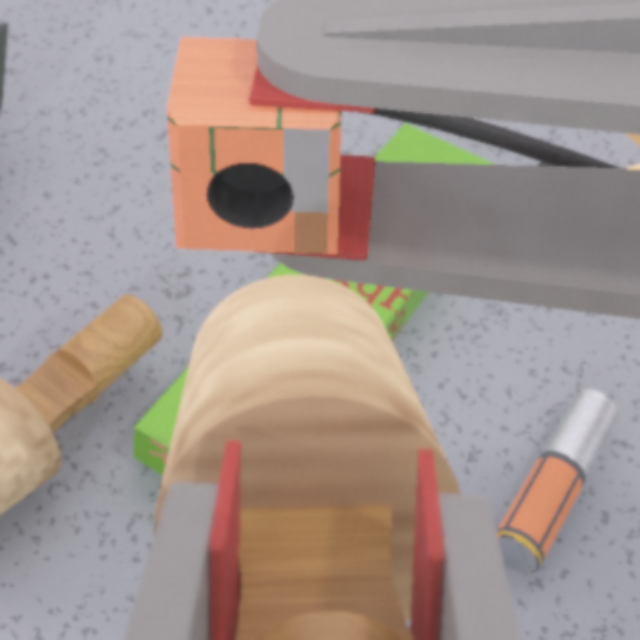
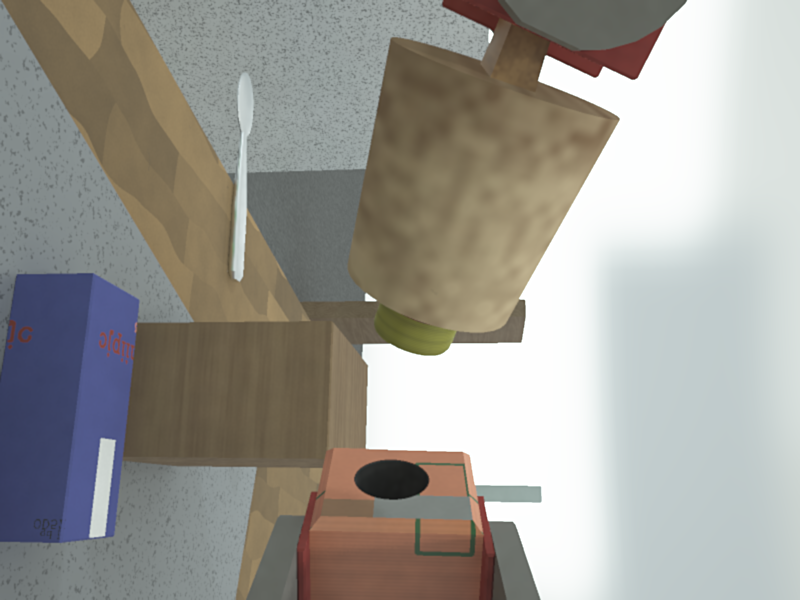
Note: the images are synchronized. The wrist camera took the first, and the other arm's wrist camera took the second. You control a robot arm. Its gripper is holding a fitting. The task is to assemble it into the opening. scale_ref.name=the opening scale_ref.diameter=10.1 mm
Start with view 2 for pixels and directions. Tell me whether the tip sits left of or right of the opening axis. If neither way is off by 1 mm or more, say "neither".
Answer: right

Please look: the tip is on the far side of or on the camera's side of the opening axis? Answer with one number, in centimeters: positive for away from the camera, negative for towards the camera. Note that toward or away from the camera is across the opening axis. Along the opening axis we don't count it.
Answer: -0.57

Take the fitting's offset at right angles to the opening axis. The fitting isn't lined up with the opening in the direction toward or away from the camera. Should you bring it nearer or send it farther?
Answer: Farther

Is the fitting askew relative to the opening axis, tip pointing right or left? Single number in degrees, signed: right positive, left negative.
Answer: -16.6

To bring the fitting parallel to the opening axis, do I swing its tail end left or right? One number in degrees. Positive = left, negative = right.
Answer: +16.6

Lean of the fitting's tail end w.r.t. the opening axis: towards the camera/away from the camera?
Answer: towards

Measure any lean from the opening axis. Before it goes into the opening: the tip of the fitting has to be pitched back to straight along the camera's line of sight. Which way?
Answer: Toward the lens
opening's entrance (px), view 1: [250, 196]
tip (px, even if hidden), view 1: [288, 331]
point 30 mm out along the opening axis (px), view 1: [229, 390]
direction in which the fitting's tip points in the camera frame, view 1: [-0.04, -0.34, 0.94]
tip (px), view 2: [411, 335]
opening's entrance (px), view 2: [391, 478]
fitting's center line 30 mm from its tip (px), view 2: [498, 96]
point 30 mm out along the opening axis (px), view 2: [396, 271]
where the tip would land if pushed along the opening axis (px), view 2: [406, 502]
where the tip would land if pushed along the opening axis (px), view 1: [297, 184]

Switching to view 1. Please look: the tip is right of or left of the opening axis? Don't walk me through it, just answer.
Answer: right

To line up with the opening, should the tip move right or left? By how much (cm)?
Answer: left, 0.56 cm
